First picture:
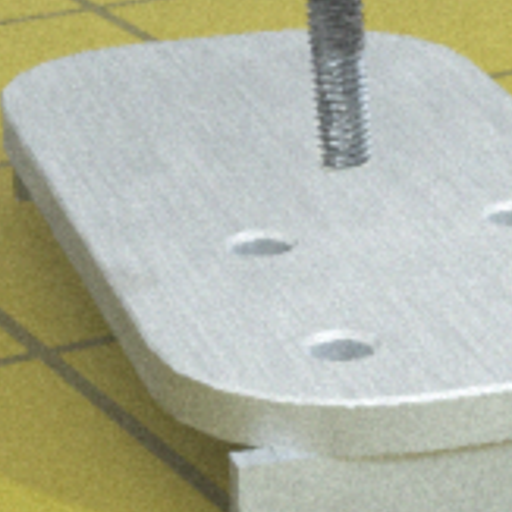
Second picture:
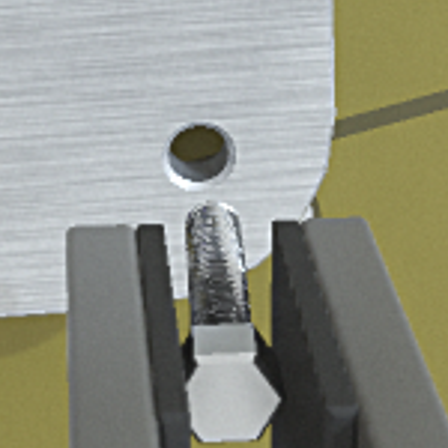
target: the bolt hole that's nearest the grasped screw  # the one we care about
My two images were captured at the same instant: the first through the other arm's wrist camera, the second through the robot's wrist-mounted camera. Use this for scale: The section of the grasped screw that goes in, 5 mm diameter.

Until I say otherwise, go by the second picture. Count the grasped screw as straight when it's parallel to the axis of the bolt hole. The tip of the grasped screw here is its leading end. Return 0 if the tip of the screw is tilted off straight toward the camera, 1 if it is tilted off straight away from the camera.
0
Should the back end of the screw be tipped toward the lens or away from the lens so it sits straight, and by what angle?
Toward the lens, 2°
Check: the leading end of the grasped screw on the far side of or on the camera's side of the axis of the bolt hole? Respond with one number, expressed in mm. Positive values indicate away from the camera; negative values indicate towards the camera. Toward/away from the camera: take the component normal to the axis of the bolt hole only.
-0.7
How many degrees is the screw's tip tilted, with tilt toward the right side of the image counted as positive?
3°
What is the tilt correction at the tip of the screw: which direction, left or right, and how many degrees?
Left, 3°
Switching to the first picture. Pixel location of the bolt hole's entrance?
(340, 345)
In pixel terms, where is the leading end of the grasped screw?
(345, 164)
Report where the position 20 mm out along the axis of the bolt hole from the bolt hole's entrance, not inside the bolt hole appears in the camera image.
(336, 129)
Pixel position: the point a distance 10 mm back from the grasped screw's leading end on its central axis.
(337, 51)
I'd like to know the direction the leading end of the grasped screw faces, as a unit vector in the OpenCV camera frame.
[0.06, 0.91, 0.41]
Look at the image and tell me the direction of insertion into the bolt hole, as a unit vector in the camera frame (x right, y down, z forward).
[0.01, 0.90, 0.44]
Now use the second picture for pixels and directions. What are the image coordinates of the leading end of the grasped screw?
(212, 225)
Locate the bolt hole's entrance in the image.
(199, 156)
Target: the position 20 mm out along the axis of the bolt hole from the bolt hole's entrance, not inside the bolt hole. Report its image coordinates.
(216, 249)
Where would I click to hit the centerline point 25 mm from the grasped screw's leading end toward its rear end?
(225, 380)
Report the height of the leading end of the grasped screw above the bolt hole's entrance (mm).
16.7 mm
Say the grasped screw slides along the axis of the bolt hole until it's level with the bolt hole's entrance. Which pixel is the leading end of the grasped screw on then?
(198, 149)
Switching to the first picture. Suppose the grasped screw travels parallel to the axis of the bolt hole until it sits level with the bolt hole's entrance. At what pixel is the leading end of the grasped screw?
(348, 344)
